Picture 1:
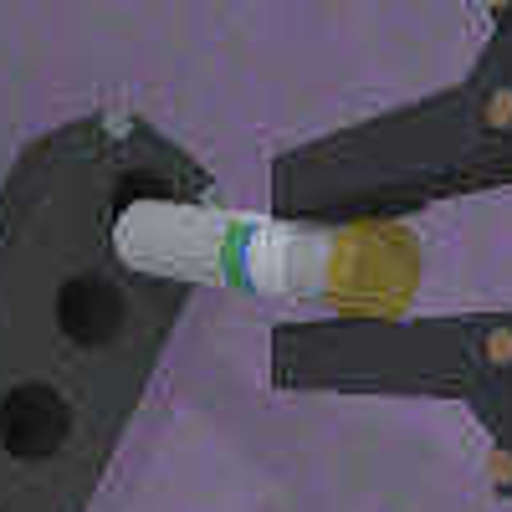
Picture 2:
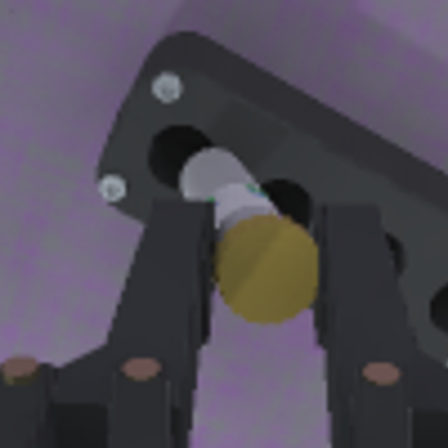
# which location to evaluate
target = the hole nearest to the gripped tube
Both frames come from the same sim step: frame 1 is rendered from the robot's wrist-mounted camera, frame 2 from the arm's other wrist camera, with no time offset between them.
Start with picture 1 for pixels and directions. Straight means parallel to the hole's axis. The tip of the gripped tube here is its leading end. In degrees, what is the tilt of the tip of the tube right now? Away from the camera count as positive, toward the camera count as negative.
-5°
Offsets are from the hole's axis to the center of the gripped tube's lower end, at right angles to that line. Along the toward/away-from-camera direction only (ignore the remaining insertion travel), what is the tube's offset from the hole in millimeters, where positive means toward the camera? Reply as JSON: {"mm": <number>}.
{"mm": 5.1}
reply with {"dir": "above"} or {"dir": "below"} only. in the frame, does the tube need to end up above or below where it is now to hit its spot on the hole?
{"dir": "above"}
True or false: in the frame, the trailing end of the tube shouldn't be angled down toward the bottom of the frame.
True
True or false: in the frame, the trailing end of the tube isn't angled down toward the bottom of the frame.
False
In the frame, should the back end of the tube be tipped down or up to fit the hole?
up
